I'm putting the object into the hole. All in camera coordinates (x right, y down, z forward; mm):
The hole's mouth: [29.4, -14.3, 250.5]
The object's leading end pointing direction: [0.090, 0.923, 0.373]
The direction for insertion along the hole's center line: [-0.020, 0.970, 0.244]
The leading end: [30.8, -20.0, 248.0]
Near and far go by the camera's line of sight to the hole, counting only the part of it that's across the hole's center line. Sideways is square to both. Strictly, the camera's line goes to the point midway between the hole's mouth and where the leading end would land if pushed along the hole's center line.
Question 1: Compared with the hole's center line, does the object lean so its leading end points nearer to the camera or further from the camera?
further
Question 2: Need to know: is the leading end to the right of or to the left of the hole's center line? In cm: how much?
right, 0.14 cm
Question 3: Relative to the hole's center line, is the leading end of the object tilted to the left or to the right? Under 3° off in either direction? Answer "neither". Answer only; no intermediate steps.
right
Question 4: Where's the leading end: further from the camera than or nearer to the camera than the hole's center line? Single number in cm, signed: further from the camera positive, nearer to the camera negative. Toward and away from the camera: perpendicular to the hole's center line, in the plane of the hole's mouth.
-0.08
